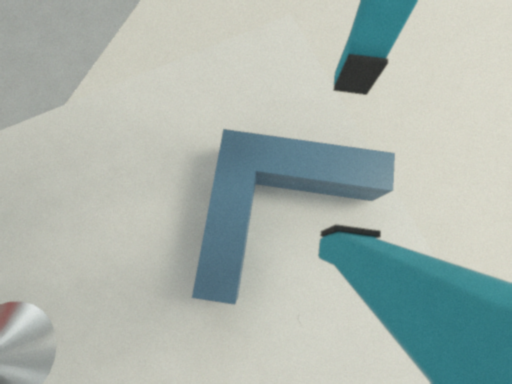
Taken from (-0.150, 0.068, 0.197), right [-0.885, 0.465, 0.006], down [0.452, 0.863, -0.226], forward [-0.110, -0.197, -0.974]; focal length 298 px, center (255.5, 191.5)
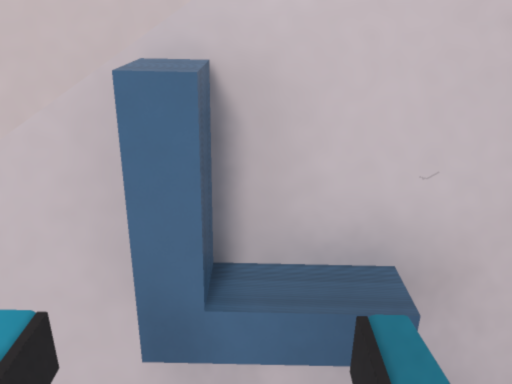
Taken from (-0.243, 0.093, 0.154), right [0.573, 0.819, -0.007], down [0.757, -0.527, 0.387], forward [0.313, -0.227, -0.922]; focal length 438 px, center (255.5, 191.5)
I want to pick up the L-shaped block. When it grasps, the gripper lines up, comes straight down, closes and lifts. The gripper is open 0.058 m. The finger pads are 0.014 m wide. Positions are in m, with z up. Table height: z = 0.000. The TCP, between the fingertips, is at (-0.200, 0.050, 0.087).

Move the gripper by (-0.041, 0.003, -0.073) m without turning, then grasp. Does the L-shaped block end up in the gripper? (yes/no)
yes

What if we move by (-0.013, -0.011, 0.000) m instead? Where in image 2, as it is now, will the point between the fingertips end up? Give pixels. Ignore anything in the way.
(118, 324)

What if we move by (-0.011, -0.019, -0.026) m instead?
(129, 275)

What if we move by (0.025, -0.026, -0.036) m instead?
(200, 348)

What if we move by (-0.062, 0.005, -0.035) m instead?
(68, 39)

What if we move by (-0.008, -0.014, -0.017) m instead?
(140, 295)

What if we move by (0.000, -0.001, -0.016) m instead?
(206, 296)

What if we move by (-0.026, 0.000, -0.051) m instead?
(167, 155)
